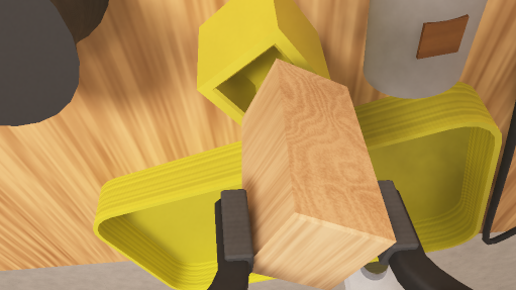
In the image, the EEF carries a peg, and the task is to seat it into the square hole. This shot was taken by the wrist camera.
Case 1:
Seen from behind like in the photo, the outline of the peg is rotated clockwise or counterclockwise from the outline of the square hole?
counterclockwise
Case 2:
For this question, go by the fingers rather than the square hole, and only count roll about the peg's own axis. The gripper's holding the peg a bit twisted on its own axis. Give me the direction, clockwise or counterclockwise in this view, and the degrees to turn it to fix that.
Counterclockwise, 24°
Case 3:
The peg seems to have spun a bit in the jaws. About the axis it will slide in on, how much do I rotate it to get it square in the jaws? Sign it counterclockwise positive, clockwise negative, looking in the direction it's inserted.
24°
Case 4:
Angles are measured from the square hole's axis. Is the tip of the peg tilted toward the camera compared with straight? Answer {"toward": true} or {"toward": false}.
{"toward": false}
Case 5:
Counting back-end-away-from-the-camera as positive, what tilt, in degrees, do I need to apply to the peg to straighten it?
6 degrees
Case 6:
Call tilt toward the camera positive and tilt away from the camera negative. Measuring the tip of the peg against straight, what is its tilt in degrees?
-6°
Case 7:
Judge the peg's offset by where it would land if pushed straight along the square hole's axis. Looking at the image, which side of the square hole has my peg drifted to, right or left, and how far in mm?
Right, 7.1 mm
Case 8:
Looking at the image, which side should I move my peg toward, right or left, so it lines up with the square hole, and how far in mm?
Left, 7.1 mm
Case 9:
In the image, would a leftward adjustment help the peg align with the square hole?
Yes
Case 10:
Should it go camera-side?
No.
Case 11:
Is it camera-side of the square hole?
Yes.
